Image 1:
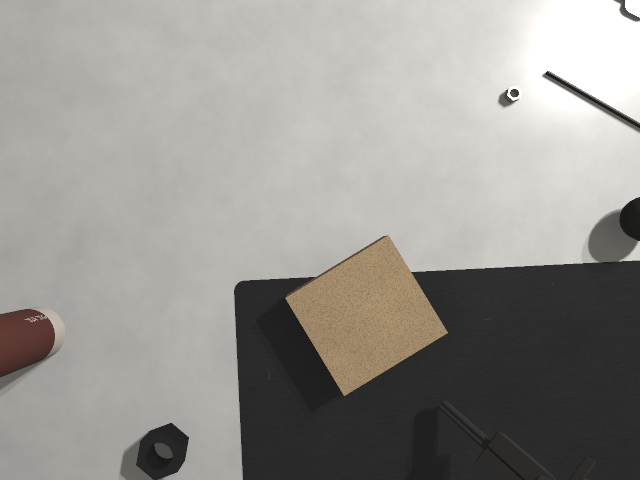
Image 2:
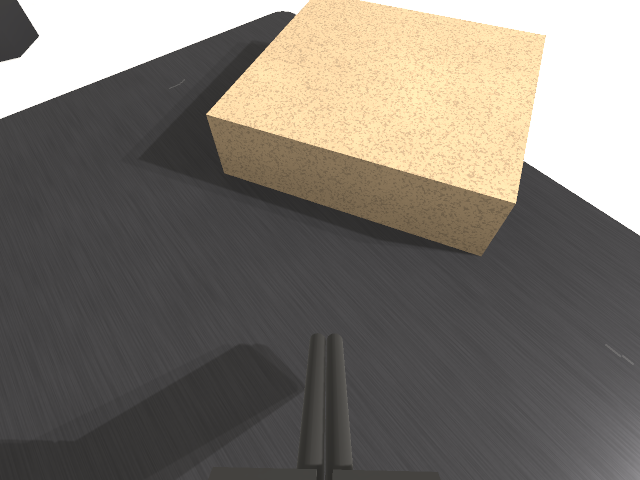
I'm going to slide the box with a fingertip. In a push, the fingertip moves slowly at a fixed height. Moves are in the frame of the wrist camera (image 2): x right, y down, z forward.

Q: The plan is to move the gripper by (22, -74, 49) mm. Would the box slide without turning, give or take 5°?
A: Yes.
